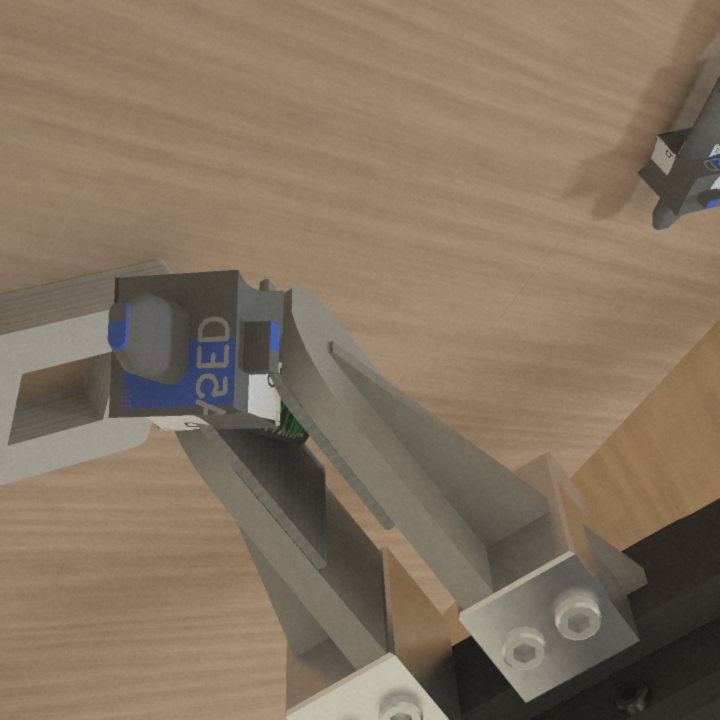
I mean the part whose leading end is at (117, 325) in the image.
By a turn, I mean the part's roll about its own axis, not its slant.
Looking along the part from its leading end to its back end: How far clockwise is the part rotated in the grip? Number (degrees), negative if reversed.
29
